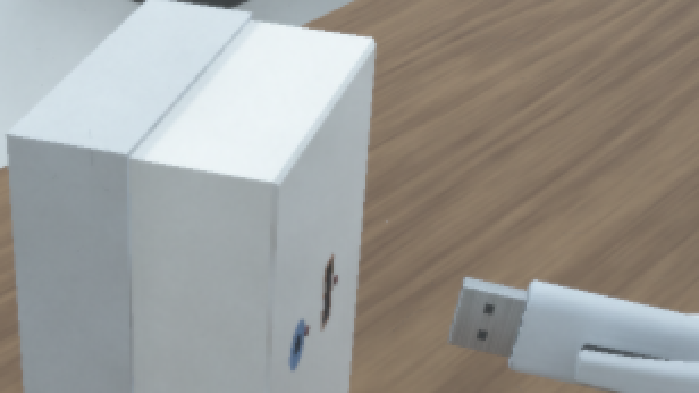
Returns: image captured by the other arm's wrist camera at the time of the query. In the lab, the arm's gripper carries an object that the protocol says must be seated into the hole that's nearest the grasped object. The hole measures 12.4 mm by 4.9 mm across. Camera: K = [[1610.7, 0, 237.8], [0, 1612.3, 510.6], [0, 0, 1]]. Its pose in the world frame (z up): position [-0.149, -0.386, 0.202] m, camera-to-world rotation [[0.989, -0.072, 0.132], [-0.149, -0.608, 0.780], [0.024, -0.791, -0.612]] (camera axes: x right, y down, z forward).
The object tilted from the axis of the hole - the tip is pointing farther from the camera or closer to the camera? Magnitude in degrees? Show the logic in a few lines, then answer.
If it were straight, the object would be seen about 83° from end-on
It's seen about 93° from end-on
Its rear end leans 93 - 83 = 10° farther from the camera, so its tip points closer to the camera
=> Closer, 10°

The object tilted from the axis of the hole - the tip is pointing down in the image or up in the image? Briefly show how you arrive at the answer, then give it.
Tip at (455, 310)
30 mm back along its center line: (615, 346)
If it were straight, that would be at (619, 340)
The difference has a component of 6.8 px down in the image
At about 5.56 px/mm, that's 6.8 / 5.56 = 1.2 mm
Its rear end leans asin(1.2 / 30) = 2° that way, so its tip points up in the image
=> Up

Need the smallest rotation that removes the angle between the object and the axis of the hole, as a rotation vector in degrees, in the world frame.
[-3, -6, -8]

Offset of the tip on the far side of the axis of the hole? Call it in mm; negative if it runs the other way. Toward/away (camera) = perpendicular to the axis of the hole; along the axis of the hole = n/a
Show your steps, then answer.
Tip at (455, 310), hole at (327, 292)
Gap along the axis ≈ 24.4 mm
Pushed straight in, it lands at (328, 287)
Its miss has a component of 0.3 px farther from the camera
Scale that way ≈ 1.09 px/mm
Offset = 0.3 / 1.09 = 0.3 mm
=> 0.3

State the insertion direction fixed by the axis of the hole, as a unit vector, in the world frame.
[-0.89, 0.45, 0.00]

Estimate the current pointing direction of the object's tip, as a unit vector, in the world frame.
[-0.94, 0.32, 0.13]

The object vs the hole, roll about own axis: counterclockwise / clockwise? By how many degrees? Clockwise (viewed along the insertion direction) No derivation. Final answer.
Clockwise, 7°

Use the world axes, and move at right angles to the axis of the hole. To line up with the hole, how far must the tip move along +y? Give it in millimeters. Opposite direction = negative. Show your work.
Move down in the image ≈ 1.1 mm, along [-0.23, -0.45, -0.86]
Move farther from the camera ≈ -0.3 mm, along [0.39, 0.77, -0.51]
y: 1.1 × -0.45 + -0.3 × 0.77 = -0.7 mm
=> -0.7

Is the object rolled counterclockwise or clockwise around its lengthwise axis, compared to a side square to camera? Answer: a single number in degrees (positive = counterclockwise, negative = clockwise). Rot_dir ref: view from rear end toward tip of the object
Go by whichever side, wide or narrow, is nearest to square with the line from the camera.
23

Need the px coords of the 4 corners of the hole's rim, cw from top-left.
(332, 257), (328, 315), (321, 327), (325, 269)

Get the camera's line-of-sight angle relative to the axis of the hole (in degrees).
78°

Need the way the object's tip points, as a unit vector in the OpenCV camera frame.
[-0.97, -0.23, 0.05]

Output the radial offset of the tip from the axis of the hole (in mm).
1.1 mm
